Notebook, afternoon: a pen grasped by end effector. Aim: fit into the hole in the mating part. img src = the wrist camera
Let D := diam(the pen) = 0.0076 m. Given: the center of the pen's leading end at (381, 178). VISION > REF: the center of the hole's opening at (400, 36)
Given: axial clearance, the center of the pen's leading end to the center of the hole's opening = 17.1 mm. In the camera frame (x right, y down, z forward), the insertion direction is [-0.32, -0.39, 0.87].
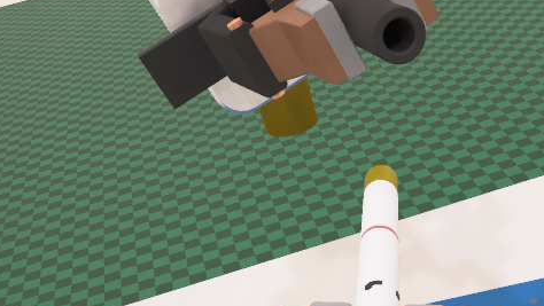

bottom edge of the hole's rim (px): (399, 53)
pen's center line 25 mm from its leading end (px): (380, 221)
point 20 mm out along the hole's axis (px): (429, 48)
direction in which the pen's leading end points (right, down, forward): [0.00, -0.47, 0.88]
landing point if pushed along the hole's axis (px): (360, 159)

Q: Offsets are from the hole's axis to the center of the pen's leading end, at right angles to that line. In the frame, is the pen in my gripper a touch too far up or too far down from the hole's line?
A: down

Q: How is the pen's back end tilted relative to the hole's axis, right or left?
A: left

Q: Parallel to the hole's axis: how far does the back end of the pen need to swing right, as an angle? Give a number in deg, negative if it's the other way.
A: 18

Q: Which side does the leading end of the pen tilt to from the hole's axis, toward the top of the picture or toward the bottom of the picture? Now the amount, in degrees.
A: 4 deg up

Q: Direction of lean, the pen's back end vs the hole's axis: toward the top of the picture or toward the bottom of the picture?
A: down
